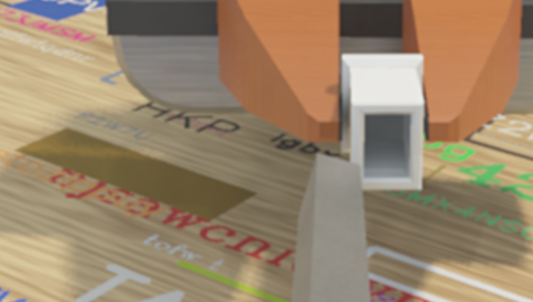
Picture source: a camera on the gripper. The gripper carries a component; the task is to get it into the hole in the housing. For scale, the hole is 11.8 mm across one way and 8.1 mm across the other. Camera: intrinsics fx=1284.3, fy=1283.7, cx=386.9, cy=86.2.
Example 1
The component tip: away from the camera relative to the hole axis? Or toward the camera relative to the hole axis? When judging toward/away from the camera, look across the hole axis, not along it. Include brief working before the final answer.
Tip at (329, 188), hole at (387, 147)
Gap along the axis ≈ 2.1 mm
Pushed straight in, it lands at (329, 184)
Its miss has a component of 34.2 px away from the camera
Scale that way ≈ 5.45 px/mm
Offset = 34.2 / 5.45 = 6.3 mm
Final answer: away
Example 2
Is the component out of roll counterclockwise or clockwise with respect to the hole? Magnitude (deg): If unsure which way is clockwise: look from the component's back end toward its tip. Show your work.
Across its tip, its midline runs from (310, 183) to (348, 194)
Matched to the hole, that would run from (310, 188) to (349, 188)
So it's rolled about 16° clockwise
Final answer: 16 degrees clockwise
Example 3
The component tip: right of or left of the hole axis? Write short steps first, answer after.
Tip at (329, 188), hole at (387, 147)
Gap along the axis ≈ 2.1 mm
Pushed straight in, it lands at (329, 184)
Its miss has a component of 59.6 px left
Scale that way ≈ 5.77 px/mm
Offset = 59.6 / 5.77 = 10.3 mm
Final answer: left
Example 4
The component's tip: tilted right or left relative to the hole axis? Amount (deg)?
0 degrees
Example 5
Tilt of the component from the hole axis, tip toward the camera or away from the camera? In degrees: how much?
3 degrees away
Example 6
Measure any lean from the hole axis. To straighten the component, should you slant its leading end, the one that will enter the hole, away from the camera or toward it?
toward
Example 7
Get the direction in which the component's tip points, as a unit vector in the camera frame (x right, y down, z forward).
[-0.04, -0.21, 0.98]
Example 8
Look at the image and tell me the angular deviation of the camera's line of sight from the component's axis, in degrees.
17
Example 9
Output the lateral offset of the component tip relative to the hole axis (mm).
12.1
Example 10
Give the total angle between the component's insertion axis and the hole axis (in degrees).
3
